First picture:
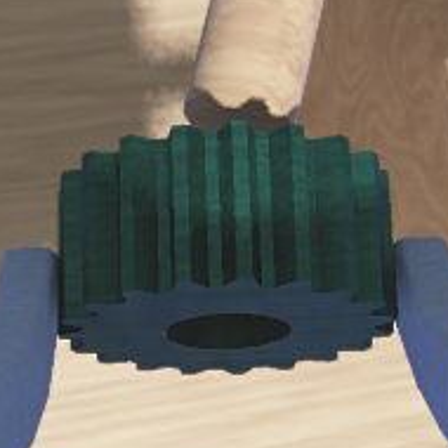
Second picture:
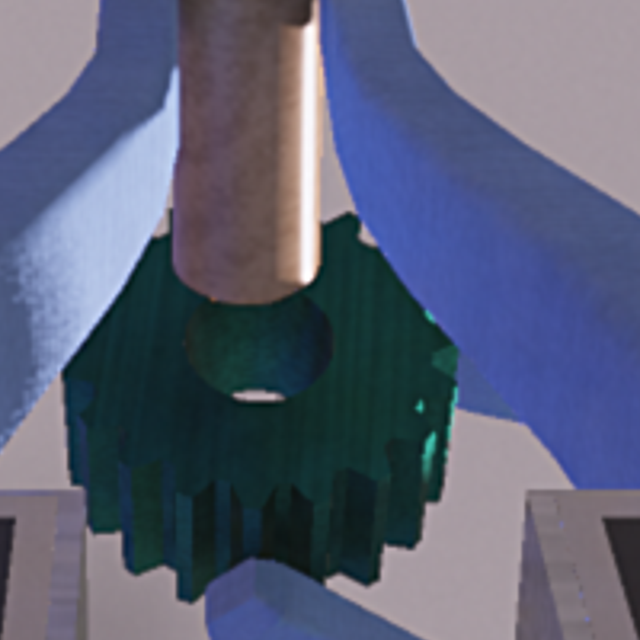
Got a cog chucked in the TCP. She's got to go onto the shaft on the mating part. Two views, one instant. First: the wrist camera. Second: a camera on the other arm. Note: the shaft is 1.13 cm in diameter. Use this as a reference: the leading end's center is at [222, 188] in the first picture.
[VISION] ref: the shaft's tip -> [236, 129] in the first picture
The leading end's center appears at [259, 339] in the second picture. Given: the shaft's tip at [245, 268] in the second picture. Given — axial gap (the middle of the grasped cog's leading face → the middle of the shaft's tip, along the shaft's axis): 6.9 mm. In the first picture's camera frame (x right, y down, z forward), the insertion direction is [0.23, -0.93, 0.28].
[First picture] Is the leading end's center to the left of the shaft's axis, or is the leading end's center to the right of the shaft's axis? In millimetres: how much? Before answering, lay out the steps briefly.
Leading end at [222, 188], shaft at [236, 129]
Gap along the axis ≈ 6.9 mm
Pushed straight on, it lands at [237, 124]
Its miss has a component of 0.3 px to the right
Scale that way ≈ 10.15 px/mm
Offset = 0.3 / 10.15 = 0.0 mm
Final answer: 0.0 mm

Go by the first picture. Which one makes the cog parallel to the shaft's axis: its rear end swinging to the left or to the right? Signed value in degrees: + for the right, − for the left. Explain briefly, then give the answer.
Leading end at [222, 188]
10 mm back along its center line: [226, 286]
If it were straight, that would be at [199, 283]
The difference has a component of 26.1 px to the right
At about 10.52 px/mm, that's 26.1 / 10.52 = 2.5 mm
Its rear end leans asin(2.5 / 10) = 14° that way, so its leading end points to the left
Final answer: -14

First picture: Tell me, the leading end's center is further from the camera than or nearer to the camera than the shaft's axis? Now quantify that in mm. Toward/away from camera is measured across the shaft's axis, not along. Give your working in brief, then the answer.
The first picture: leading end at [222, 188], shaft at [236, 129]
The second picture: leading end at [259, 339], shaft at [245, 268]
Let g be the gap along the axis, d the offset away from the first picture's camera, and s the offset to the right in the first picture
s ≈ 0.0 mm
In the first picture it looks 5.8 mm out along the axis: 0.91 g + 0.41 d = 5.8
In the second picture it looks 1.2 mm across the axis (right is positive): -1.0 d - 0.05 s = 1.2
Solving: g = 6.9 mm, d = -1.2 mm
Final answer: Nearer, 1.2 mm
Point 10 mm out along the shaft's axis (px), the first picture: [214, 221]
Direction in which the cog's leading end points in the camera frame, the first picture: [-0.02, -0.96, 0.28]
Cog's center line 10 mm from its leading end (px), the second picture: [257, 416]
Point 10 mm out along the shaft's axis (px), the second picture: [244, 371]
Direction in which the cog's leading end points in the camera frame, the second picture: [-0.01, -0.73, -0.68]
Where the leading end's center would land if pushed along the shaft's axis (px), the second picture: [260, 268]
